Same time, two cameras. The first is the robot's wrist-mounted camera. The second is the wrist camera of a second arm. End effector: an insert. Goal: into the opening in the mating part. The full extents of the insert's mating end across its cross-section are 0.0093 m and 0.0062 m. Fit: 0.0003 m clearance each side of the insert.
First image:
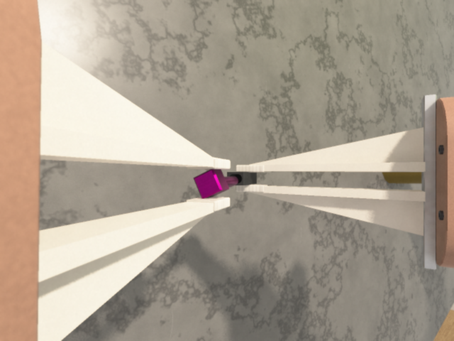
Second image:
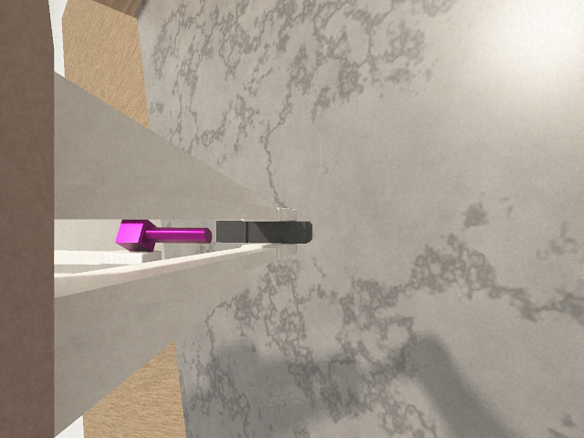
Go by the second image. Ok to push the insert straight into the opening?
No. Twist the insert 24° clockwise, as seen from its tail end. Shift the insert 0.2 cm up in the image and 0.1 cm closer to the camera. Then guide it straight in.

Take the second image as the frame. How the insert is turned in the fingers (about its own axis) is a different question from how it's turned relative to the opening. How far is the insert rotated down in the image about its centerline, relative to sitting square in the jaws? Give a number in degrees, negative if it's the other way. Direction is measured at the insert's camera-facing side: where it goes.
-25
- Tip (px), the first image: [231, 181]
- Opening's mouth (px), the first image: [235, 178]
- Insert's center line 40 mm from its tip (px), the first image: [208, 183]
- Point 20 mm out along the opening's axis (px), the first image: [225, 179]
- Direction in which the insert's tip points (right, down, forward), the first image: [0.33, 0.01, 0.94]
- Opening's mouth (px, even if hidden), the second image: [221, 231]
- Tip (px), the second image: [208, 235]
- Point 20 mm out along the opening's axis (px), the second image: [180, 230]
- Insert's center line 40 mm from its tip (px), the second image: [130, 234]
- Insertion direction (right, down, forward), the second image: [0.98, 0.00, -0.18]
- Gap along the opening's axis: 0.6 cm
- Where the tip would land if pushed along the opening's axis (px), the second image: [221, 235]
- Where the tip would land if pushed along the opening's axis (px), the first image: [234, 181]
